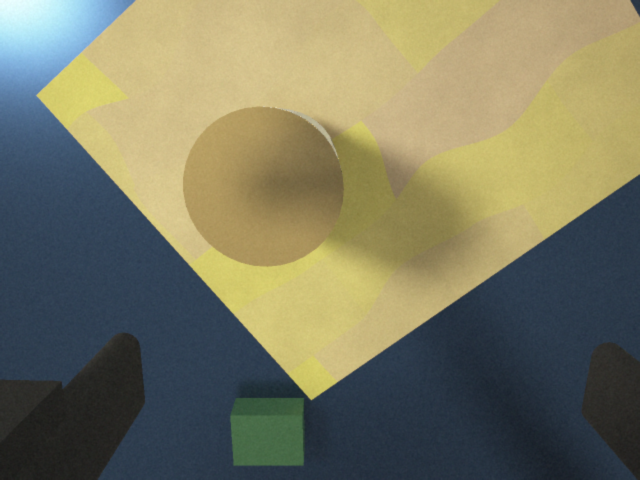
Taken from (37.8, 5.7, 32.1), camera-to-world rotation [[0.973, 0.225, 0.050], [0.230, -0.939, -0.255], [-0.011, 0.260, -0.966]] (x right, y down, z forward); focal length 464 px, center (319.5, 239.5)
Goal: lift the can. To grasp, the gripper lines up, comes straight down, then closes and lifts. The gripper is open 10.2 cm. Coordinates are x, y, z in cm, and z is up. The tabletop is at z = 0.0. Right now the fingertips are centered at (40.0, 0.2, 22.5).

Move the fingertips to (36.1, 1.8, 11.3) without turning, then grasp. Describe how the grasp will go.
The fingers miss it, and close on air.

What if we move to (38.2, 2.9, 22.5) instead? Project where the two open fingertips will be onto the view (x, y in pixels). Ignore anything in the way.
(78, 243) and (549, 252)

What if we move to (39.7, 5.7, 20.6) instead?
(190, 130) and (613, 137)

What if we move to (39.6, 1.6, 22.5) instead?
(136, 312) and (589, 321)

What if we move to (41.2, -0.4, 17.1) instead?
(233, 310) and (524, 315)
